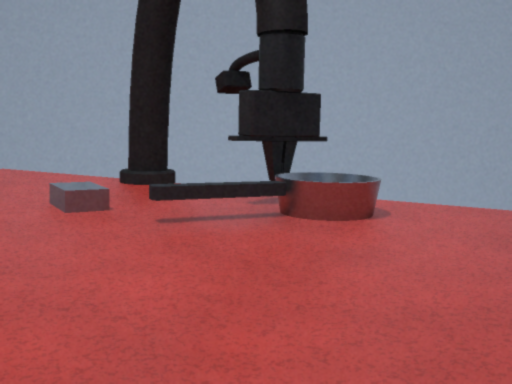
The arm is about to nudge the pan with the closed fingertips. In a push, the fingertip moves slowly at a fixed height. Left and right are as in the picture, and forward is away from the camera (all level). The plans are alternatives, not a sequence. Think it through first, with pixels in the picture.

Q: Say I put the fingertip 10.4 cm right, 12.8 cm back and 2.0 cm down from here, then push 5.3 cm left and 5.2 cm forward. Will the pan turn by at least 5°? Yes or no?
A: Center of mass: (315, 199)
Path: (383, 214) to (326, 206)
Looking along the push, its line passes 0.1 cm right of the center of mass.
That leaves almost no lever to turn it.
Answer: No

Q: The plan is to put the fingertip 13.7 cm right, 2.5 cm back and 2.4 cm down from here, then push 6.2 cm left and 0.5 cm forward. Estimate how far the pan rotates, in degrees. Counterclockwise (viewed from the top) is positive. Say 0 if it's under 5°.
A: Center of mass: (315, 199)
Path: (391, 205) to (339, 203)
Looking along the push, its line passes 4.9 cm right of the center of mass.
Pushing on the right turns it counterclockwise.
Answer: 20

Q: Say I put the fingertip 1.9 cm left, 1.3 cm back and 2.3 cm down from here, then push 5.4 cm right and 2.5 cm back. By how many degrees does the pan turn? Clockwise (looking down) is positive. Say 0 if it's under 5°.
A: Center of mass: (315, 199)
Path: (263, 199) to (308, 203)
Looking along the push, its line passes 2.4 cm left of the center of mass.
Pushing on the left turns it clockwise.
Answer: 27

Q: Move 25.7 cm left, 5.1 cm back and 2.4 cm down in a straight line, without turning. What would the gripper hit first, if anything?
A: Path of the gripper's tip: (278, 181) to (58, 201)
Height above the table: 3.0 cm to 0.5 cm
After 20.5 cm, a finger hits the steel block at (98, 184).
Answer: The steel block

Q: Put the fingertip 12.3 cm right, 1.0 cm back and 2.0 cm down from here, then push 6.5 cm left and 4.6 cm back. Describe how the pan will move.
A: Center of mass: (315, 199)
Path: (378, 200) to (330, 204)
Looking along the push, its line passes 0.2 cm left of the center of mass.
That leaves almost no lever to turn it.
Answer: It slides along with almost no turn.

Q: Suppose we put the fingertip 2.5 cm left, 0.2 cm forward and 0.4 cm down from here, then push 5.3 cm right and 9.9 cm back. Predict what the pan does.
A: Center of mass: (315, 199)
Path: (258, 183) to (307, 194)
Looking along the push, its line passes 2.5 cm right of the center of mass.
Pushing on the right turns it counterclockwise.
Answer: It slides, and turns counterclockwise by about 30° (seen from above).
